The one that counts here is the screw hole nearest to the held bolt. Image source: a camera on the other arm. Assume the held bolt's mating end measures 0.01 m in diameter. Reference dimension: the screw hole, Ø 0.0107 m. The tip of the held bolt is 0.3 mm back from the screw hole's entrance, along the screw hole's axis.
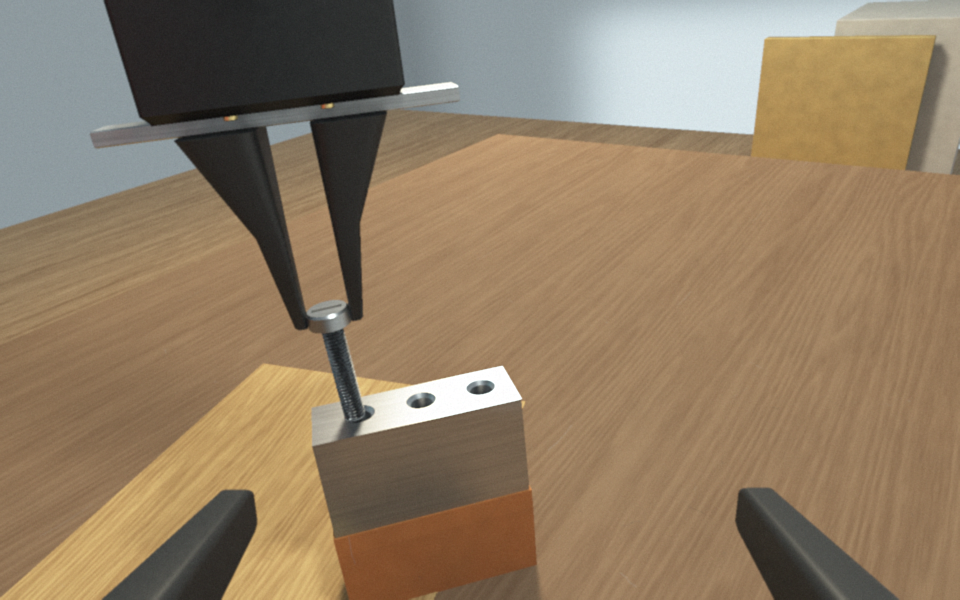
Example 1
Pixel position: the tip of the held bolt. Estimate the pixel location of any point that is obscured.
(355, 415)

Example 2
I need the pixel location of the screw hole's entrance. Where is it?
(359, 413)

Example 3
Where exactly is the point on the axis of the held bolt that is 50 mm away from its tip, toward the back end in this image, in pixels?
(329, 320)

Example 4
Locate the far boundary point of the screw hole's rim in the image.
(358, 408)

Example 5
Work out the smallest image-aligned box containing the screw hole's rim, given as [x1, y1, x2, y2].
[348, 407, 370, 420]

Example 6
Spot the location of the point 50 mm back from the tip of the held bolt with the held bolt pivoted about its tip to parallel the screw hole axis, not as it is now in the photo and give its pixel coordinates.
(334, 319)

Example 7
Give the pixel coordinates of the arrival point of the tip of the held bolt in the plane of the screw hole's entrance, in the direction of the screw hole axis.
(355, 416)

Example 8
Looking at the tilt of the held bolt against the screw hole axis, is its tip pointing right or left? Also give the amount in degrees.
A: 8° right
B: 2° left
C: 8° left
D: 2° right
D

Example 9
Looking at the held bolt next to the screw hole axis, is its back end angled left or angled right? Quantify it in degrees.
left, 2°

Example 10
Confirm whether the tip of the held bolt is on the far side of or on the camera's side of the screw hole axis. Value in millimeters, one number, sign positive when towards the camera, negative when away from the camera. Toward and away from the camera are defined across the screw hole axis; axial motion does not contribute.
+1
